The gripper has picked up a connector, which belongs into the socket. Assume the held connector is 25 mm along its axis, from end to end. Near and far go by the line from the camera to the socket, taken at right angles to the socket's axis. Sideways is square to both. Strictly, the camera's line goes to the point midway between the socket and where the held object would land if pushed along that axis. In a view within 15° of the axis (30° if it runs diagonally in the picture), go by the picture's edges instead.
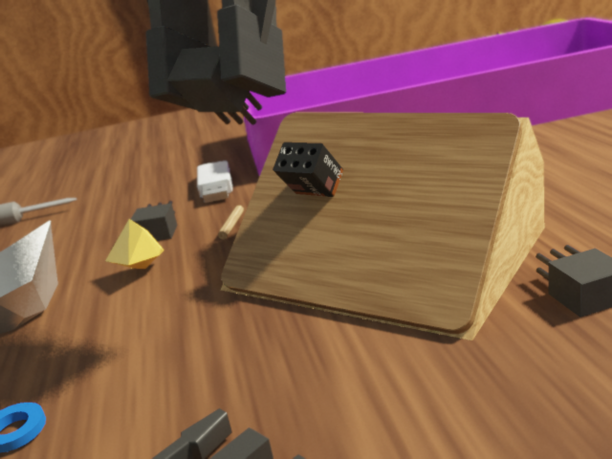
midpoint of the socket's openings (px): [297, 157]
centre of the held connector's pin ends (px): [243, 115]
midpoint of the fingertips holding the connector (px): [219, 95]
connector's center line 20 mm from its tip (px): [205, 74]
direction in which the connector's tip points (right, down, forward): [0.46, 0.44, 0.77]
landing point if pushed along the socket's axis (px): [288, 163]
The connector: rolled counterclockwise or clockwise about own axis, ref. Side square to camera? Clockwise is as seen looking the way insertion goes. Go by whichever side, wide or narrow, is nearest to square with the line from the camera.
counterclockwise
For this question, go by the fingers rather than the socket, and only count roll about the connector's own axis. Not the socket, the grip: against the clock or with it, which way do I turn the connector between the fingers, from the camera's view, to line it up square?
against
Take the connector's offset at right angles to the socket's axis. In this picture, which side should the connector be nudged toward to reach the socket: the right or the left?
It should be nudged toward the right.
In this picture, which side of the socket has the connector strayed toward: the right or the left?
It has strayed toward the left.
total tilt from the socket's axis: 0°
